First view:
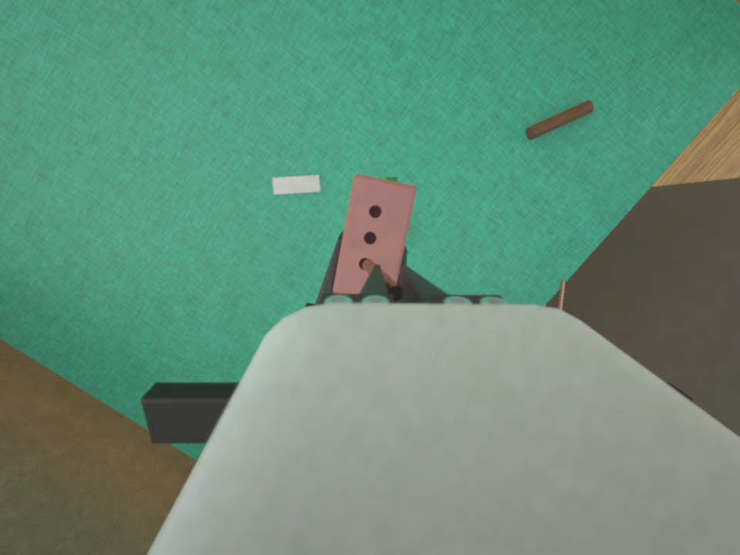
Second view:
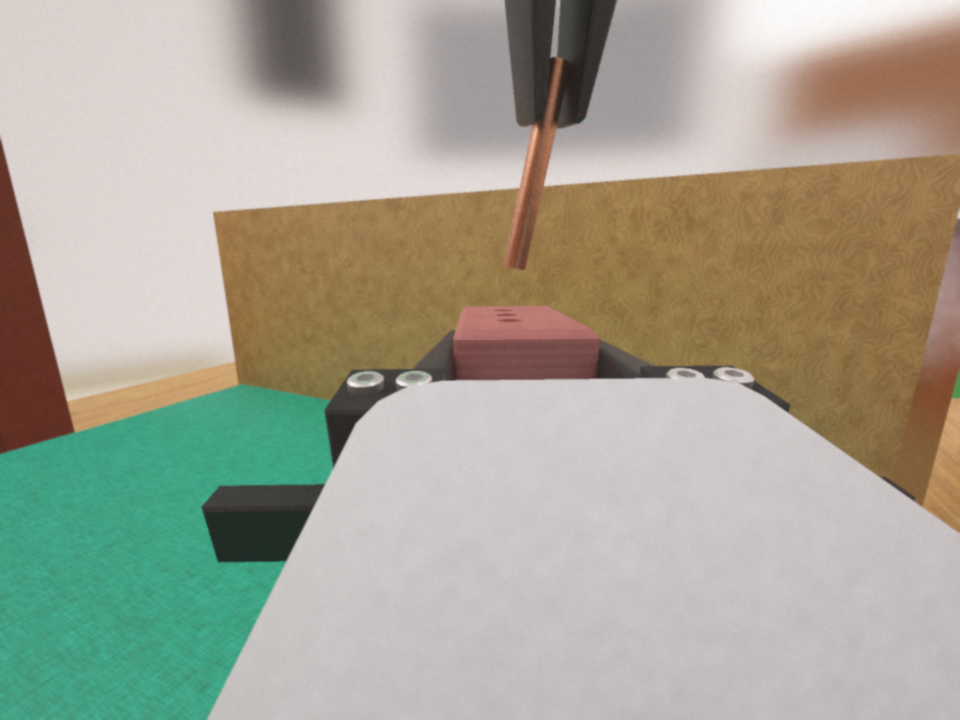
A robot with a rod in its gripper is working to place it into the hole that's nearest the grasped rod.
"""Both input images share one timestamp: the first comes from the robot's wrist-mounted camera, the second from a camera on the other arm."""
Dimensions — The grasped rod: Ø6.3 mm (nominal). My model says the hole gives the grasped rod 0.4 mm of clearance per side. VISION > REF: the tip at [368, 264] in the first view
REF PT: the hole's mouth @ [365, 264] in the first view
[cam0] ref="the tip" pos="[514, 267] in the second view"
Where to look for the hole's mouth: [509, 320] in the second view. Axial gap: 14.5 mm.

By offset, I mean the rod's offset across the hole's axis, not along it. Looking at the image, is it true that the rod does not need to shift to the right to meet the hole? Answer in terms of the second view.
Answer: Yes

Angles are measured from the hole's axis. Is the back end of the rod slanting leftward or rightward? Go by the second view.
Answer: It slants rightward.

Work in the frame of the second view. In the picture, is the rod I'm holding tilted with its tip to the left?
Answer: Yes

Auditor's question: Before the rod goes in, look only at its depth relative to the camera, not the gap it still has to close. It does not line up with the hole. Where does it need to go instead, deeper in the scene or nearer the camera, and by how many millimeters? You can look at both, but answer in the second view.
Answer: Nearer the camera, 1.5 mm

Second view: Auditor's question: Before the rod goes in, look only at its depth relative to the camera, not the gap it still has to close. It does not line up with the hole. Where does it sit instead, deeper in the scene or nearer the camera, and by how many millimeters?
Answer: Deeper in the scene, 1.5 mm

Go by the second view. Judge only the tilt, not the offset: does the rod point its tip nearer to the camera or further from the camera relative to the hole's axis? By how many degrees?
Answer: Further, 3 deg

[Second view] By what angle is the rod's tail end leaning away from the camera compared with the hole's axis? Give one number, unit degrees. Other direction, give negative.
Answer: -3

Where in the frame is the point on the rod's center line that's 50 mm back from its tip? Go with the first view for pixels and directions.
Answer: [395, 293]

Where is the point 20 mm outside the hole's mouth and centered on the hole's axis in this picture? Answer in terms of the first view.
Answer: [365, 268]

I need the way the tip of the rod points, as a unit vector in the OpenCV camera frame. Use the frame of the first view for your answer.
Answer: [-0.21, -0.25, 0.95]

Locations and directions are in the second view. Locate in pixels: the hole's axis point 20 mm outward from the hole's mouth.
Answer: [510, 247]

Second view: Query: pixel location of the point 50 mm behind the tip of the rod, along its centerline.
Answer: [557, 65]

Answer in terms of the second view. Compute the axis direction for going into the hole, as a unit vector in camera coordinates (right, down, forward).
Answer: [0.01, 0.98, 0.21]

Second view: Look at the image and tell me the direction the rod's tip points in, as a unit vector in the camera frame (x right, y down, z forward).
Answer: [-0.19, 0.94, 0.27]

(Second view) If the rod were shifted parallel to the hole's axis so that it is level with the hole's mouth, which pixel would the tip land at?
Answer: [514, 319]

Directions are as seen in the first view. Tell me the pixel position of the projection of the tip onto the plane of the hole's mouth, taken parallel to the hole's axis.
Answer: [367, 261]
